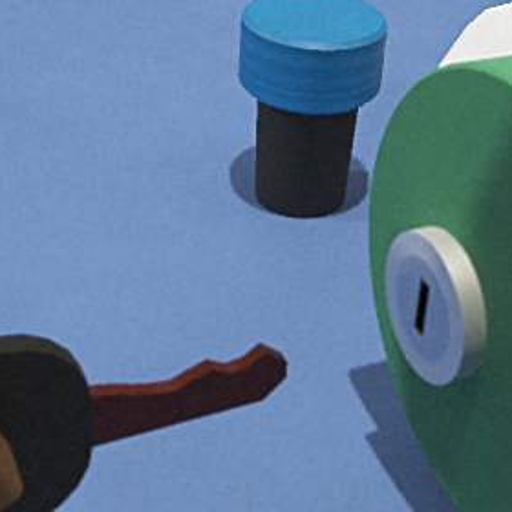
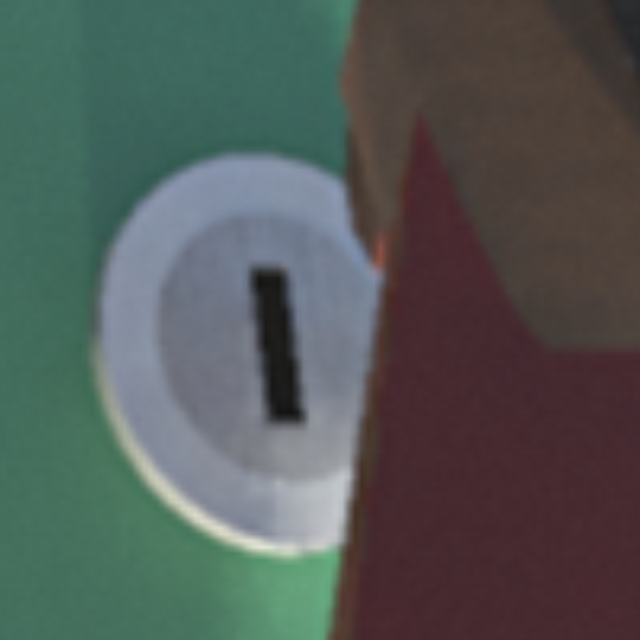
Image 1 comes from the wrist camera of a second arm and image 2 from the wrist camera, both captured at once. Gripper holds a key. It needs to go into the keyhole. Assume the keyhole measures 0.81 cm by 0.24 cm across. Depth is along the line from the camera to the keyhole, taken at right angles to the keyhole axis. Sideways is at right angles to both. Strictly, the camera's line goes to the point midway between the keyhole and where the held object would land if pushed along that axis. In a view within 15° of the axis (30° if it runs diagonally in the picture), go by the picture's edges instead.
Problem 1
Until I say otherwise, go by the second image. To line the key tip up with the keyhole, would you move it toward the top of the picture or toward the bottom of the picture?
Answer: down
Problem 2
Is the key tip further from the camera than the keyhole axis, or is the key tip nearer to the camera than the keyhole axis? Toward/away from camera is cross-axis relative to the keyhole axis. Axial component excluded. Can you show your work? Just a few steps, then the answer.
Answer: The second image: leading end at [367, 206], keyhole at [277, 344]
The first image: leading end at [283, 364], keyhole at [422, 307]
Let g be the gap along the axis, d the offset away from the second image's camera, and s the offset downward in the second image
s ≈ -3.4 mm
In the second image it looks 7.6 mm out along the axis: 0.27 g + 0.96 d + 0.04 s = 7.6
In the first image it looks 18.5 mm out along the axis: 0.89 g + 0.44 d - 0.11 s = 18.5
Solving: g = 19.0 mm, d = 2.7 mm
So: further
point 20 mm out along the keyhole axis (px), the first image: [281, 343]
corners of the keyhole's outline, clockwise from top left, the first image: [421, 277], [430, 287], [422, 337], [414, 327]
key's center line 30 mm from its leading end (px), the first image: [39, 428]
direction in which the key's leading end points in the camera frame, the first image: [0.88, -0.12, 0.47]
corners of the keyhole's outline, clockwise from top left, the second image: [247, 266], [288, 267], [307, 425], [265, 424]
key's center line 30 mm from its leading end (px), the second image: [550, 87]
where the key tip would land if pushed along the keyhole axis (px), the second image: [282, 261]
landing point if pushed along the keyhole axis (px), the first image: [415, 330]
